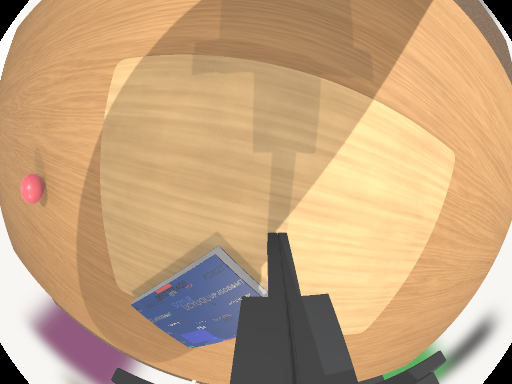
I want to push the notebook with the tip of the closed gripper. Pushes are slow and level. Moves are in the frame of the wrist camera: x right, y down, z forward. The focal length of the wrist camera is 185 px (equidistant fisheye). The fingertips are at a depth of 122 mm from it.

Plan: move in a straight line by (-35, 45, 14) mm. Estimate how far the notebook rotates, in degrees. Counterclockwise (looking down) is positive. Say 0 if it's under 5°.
0
